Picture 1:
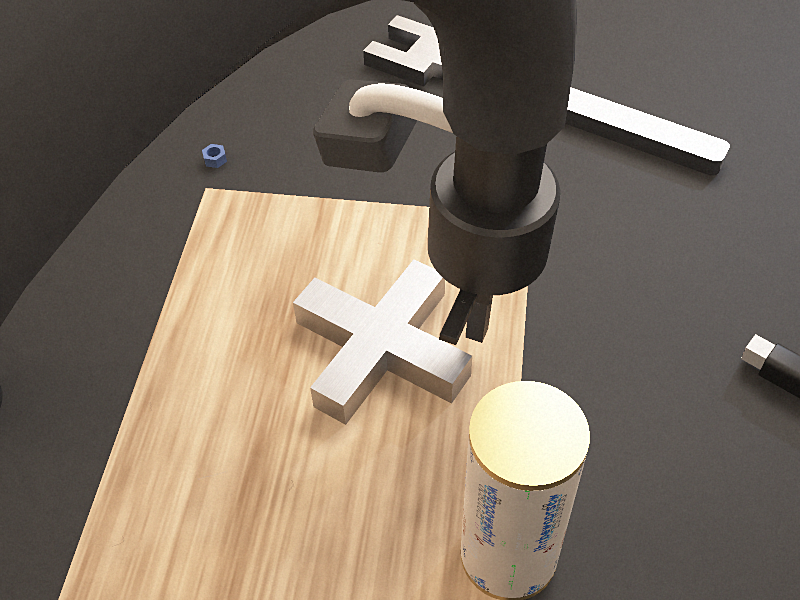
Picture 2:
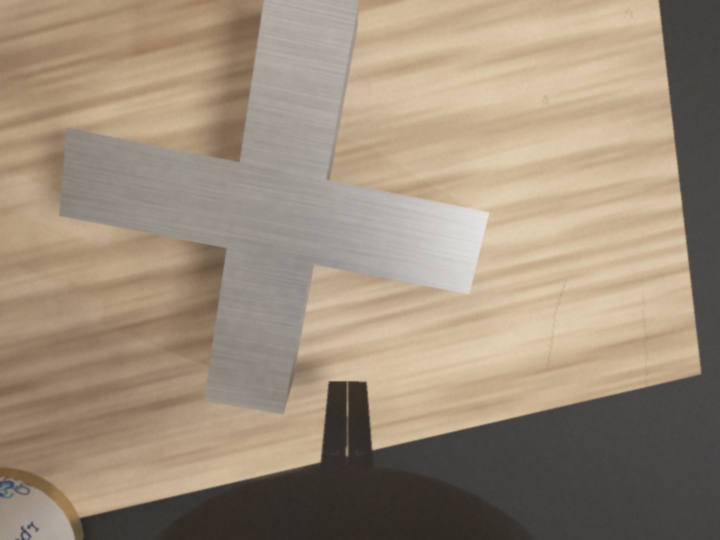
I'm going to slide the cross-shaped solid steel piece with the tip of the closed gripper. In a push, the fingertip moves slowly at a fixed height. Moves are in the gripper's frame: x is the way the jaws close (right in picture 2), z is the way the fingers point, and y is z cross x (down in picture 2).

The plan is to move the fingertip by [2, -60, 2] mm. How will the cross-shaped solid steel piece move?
It slides, and turns counterclockwise by about 20° (seen from above).

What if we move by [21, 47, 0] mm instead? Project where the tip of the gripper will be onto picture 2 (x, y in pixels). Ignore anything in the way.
[407, 525]

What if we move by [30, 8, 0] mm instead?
[442, 419]

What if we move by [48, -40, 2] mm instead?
[510, 270]
